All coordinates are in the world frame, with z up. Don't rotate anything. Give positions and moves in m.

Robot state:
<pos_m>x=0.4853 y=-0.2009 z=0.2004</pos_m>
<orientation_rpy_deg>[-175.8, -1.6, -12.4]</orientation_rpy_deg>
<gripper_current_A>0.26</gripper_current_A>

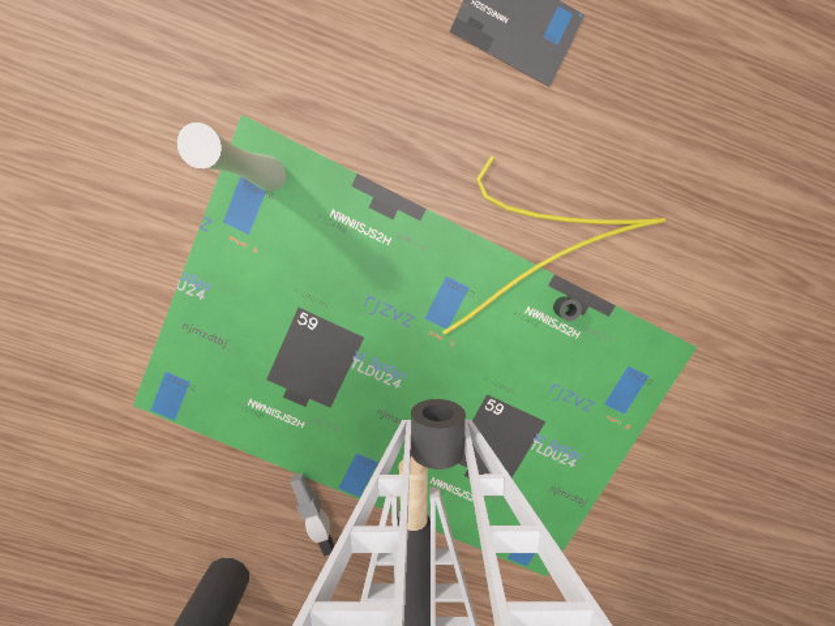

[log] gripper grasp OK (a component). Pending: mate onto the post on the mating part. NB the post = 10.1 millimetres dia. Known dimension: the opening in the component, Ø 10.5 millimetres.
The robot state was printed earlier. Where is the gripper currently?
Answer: x=0.4853 y=-0.2009 z=0.2004

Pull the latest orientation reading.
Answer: [-175.8, -1.6, -12.4]
